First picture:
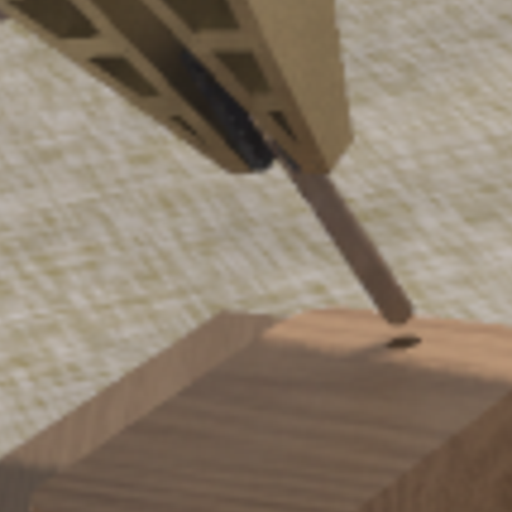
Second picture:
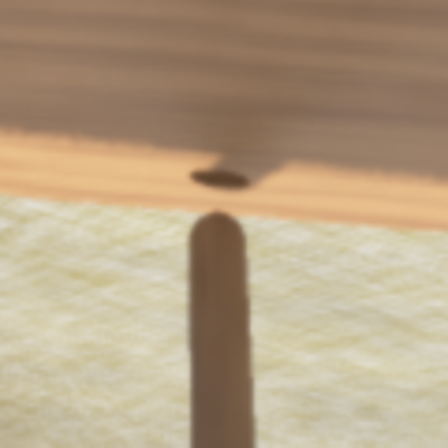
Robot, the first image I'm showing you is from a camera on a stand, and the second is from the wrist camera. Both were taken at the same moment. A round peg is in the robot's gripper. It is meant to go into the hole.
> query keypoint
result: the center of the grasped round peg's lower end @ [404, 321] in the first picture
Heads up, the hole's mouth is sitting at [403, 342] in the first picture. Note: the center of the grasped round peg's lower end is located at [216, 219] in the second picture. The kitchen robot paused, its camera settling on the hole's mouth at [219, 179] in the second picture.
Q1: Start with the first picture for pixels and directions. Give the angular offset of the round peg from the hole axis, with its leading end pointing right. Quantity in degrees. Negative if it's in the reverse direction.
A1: 22

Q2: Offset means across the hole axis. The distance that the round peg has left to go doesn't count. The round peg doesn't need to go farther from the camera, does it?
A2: No, it doesn't.

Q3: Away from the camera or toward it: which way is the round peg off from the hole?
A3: away

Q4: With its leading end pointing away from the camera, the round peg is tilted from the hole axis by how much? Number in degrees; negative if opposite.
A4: 14
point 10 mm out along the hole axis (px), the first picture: [392, 265]
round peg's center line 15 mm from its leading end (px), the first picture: [345, 231]
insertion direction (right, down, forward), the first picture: [0.07, 0.90, 0.43]
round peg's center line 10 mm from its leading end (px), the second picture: [220, 346]
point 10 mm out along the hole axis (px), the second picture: [202, 331]
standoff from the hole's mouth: 0.24 cm
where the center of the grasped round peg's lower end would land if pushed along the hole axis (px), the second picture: [220, 183]
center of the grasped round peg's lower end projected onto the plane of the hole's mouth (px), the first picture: [407, 340]
